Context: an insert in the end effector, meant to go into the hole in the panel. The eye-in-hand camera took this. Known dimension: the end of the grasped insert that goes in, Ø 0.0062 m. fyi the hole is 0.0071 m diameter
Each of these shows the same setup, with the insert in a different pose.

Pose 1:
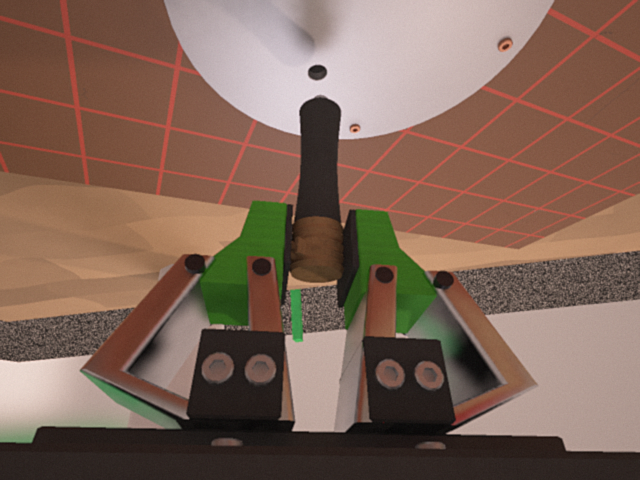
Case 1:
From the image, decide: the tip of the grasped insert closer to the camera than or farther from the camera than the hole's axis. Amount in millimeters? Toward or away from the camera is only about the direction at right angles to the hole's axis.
0.2 mm farther
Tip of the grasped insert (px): (320, 101)
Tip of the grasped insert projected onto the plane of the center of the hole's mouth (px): (318, 73)
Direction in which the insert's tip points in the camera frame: [0.02, -0.90, 0.43]

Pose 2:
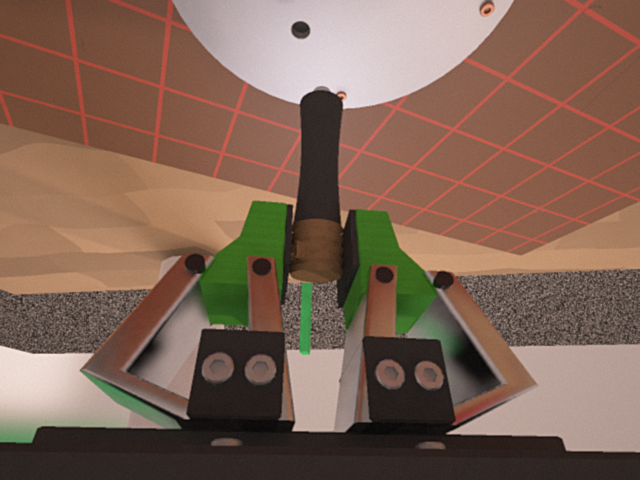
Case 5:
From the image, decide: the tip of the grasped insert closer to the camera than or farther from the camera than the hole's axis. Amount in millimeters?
1.0 mm farther
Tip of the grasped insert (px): (321, 91)
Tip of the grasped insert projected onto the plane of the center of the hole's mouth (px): (323, 34)
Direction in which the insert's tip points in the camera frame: [0.03, -0.94, 0.35]

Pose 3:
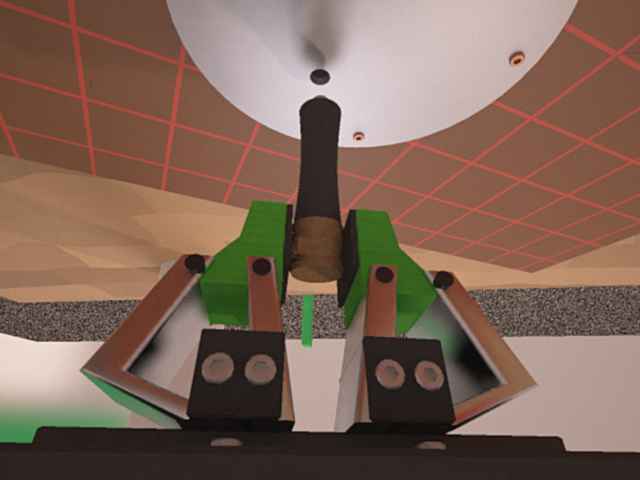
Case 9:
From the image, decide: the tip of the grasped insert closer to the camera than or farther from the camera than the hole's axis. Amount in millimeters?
2.0 mm farther
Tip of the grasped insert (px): (320, 101)
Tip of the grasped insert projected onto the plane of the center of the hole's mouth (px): (321, 81)
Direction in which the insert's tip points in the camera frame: [0.02, -0.90, 0.43]

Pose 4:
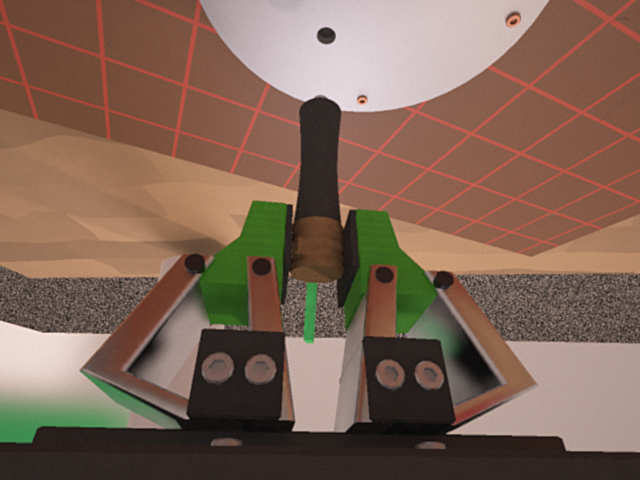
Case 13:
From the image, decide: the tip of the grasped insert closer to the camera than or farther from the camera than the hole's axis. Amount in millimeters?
3.1 mm farther
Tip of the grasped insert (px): (320, 101)
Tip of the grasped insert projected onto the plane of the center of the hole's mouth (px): (324, 43)
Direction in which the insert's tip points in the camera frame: [0.02, -0.90, 0.43]

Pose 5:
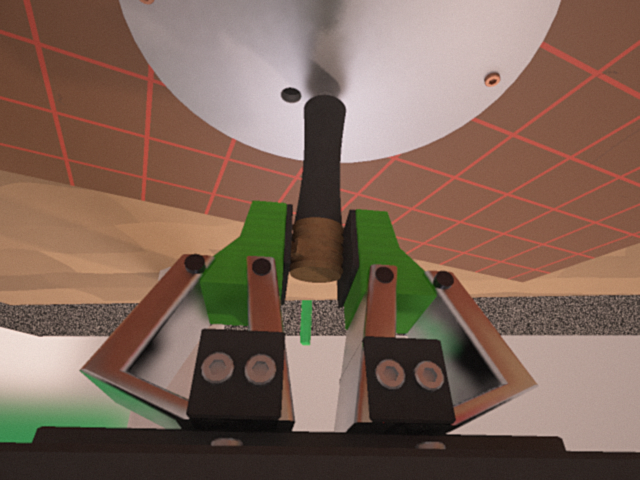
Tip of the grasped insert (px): (325, 97)
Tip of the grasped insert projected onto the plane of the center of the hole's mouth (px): (325, 97)
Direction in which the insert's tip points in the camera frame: [0.05, -0.91, 0.40]

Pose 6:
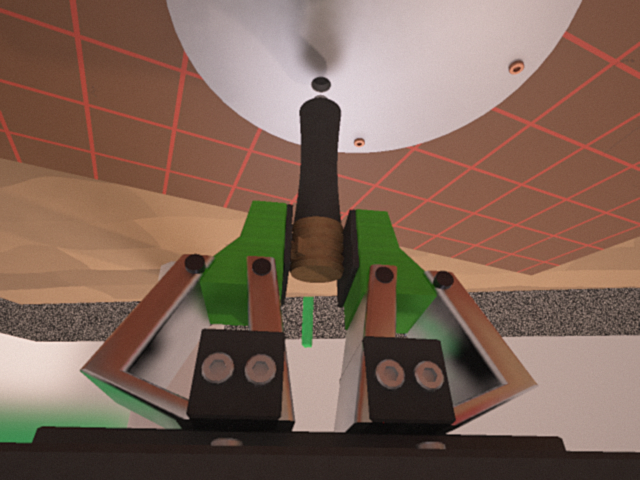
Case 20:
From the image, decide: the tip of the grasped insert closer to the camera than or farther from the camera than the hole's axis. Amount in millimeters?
0.0 mm
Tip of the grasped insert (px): (320, 101)
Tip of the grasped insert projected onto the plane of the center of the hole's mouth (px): (321, 84)
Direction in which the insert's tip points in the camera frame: [0.02, -0.90, 0.43]

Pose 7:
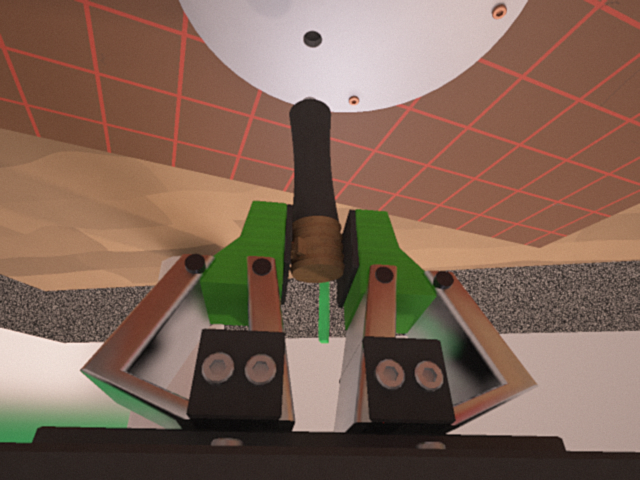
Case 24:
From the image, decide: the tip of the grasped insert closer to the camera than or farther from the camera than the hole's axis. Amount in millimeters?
3.0 mm farther
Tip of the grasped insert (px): (309, 103)
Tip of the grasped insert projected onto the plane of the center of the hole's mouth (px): (311, 46)
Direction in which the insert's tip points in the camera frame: [-0.05, -0.89, 0.45]

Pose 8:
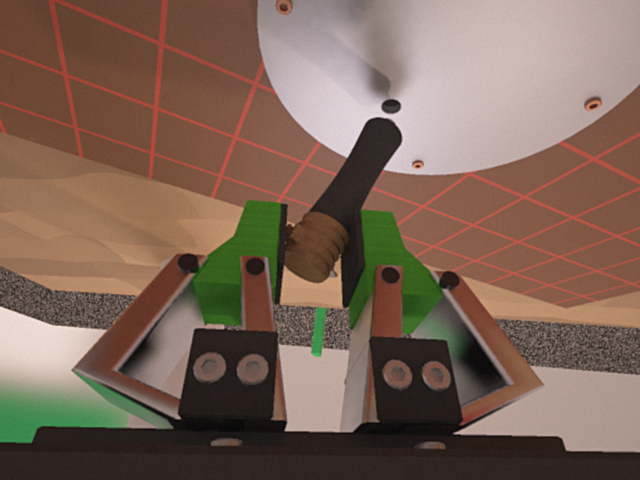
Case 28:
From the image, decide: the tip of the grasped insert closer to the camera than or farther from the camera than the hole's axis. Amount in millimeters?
1.0 mm farther
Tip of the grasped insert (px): (388, 124)
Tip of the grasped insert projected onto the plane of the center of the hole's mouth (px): (389, 109)
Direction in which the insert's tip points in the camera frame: [0.45, -0.76, 0.47]
